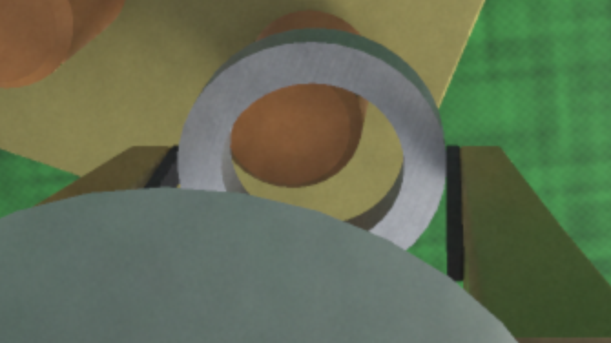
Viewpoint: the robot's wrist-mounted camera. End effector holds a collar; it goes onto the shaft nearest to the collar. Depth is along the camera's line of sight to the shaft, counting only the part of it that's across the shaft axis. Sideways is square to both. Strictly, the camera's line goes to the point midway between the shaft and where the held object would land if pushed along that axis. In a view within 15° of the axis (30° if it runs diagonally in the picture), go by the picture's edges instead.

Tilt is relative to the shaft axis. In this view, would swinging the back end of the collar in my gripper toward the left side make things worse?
No
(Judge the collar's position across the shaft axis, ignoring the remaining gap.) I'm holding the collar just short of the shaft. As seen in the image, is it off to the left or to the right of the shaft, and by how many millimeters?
To the right, 6.1 mm
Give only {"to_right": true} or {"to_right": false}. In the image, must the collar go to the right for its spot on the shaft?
{"to_right": false}
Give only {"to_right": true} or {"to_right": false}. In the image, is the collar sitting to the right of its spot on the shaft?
{"to_right": true}
